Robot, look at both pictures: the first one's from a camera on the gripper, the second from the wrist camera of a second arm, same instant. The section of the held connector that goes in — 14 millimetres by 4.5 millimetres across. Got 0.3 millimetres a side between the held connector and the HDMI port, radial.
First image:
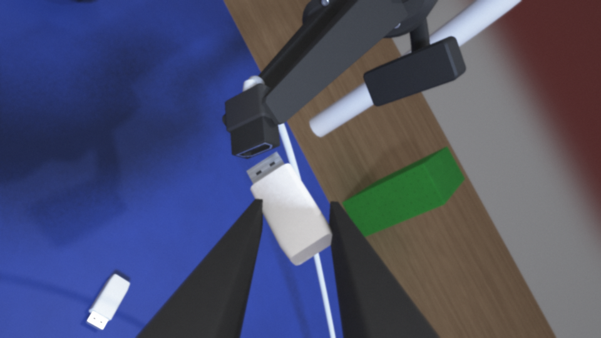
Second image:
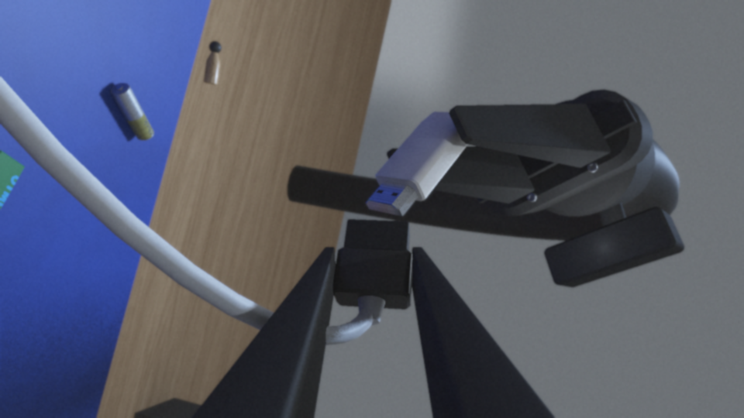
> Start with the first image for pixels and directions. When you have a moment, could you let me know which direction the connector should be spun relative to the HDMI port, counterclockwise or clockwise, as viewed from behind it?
Counterclockwise
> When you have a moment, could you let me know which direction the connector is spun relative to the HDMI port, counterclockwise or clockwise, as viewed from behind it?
Clockwise
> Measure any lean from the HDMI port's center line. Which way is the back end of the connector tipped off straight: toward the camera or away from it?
The back end is tipped toward the camera.
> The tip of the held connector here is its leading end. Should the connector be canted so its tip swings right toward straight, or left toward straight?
Right
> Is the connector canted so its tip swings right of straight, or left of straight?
Left
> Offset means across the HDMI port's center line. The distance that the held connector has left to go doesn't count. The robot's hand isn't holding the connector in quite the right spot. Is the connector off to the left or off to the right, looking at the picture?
It's off to the right.
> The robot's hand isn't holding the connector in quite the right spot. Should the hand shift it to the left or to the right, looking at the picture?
It should shift it to the left.
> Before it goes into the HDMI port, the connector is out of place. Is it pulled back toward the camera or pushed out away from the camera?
Pushed out
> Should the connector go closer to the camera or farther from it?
Closer
